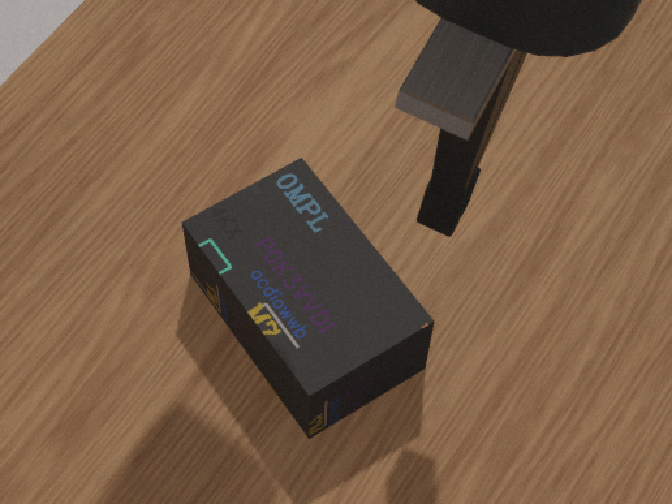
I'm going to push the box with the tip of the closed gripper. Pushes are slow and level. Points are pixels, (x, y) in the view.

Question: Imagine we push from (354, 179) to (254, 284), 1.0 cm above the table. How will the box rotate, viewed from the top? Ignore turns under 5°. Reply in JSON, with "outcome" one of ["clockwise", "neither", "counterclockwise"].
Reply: {"outcome": "counterclockwise"}
